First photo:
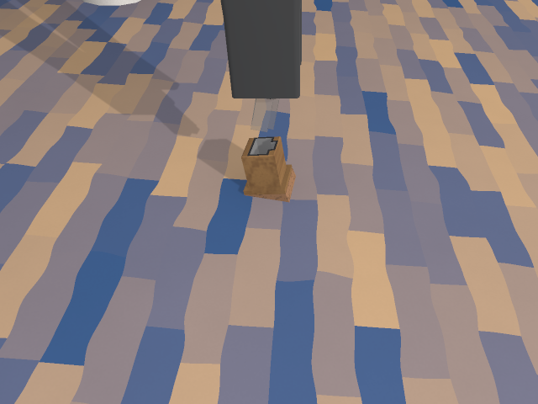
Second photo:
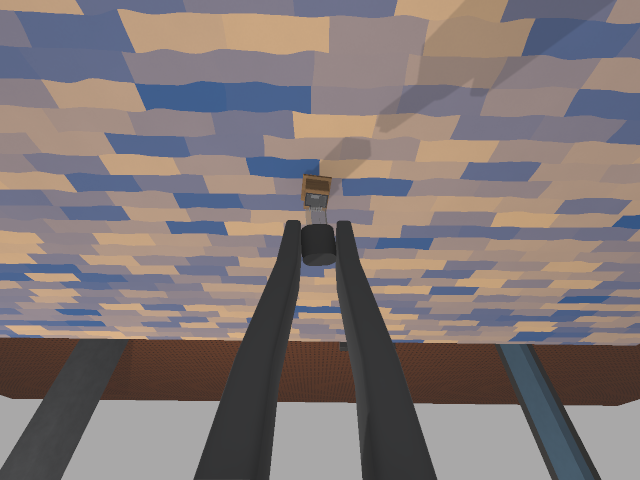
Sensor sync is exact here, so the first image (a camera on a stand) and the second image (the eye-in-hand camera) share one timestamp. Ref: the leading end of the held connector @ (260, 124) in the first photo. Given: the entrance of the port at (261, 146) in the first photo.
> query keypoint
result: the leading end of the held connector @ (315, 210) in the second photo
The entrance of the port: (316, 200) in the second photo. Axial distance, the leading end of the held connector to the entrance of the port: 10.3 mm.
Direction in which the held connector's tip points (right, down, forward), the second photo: [-0.08, -0.82, 0.57]
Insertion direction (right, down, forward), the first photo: [0.17, 0.77, 0.62]
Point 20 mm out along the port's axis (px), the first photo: (251, 102)

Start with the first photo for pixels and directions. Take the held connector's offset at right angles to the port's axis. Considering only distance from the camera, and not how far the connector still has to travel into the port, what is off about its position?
It is too close to the camera

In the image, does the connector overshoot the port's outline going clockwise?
No.

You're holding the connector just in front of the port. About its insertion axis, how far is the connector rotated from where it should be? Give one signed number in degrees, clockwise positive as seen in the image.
-7°
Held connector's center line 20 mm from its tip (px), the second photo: (317, 237)
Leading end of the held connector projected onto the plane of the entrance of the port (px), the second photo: (315, 202)
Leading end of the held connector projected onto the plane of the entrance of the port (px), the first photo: (264, 146)
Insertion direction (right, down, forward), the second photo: [-0.02, -0.58, 0.82]

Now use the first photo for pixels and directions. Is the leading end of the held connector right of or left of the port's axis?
Right

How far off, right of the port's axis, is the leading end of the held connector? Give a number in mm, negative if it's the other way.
+1.4
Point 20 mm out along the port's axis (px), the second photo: (316, 216)
